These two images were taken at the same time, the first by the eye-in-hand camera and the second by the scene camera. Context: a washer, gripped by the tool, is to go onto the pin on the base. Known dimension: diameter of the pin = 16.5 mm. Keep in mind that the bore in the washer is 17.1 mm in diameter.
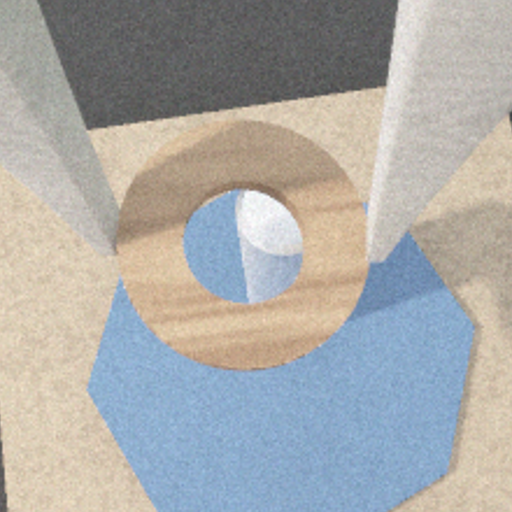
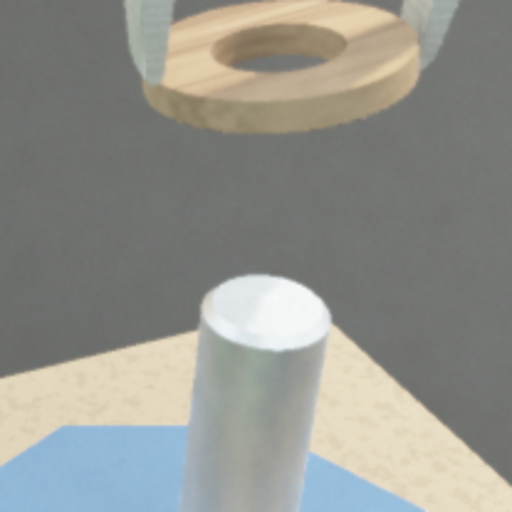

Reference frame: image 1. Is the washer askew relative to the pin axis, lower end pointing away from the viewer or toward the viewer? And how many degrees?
8° away
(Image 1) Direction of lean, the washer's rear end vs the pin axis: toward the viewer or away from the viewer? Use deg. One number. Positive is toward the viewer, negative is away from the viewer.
+8
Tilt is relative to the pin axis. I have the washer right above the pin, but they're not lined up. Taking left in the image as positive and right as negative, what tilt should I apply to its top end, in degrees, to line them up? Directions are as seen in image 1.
7°
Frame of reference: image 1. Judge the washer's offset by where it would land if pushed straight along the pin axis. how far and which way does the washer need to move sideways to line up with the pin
7 mm right
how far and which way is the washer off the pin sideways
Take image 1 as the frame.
7 mm left
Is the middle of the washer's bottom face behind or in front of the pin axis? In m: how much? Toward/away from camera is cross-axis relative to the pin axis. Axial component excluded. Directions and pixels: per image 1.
0.015 m in front
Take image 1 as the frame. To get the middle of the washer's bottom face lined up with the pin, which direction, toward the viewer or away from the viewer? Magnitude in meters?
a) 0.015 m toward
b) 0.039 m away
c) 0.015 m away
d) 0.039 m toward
c
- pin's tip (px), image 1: [284, 206]
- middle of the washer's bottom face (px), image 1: [243, 248]
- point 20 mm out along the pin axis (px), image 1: [282, 154]
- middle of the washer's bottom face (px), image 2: [280, 79]
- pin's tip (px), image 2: [267, 304]
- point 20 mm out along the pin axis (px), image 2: [287, 163]
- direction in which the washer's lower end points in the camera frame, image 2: [0.08, 0.83, 0.56]
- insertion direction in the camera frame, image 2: [-0.09, 0.79, 0.61]
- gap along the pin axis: 0.023 m
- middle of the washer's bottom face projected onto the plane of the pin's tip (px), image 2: [258, 237]
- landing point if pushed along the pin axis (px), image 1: [250, 296]
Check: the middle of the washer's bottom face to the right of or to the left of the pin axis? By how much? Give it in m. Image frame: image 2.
0.002 m left
